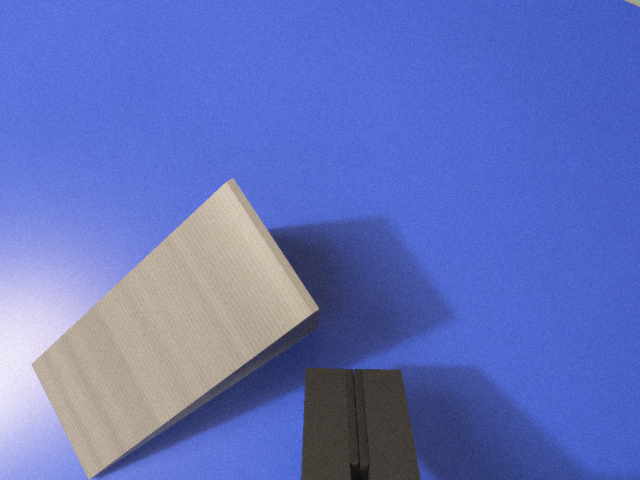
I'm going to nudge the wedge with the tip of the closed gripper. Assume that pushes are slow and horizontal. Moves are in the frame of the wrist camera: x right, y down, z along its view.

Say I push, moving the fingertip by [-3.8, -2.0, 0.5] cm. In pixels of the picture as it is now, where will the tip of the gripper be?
[212, 312]

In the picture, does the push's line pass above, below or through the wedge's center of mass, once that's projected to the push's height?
Above it

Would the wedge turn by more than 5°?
Yes

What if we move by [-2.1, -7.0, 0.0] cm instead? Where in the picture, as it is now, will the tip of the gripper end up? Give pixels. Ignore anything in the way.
[272, 126]

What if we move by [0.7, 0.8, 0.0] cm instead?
[377, 417]

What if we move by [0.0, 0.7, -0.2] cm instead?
[352, 415]
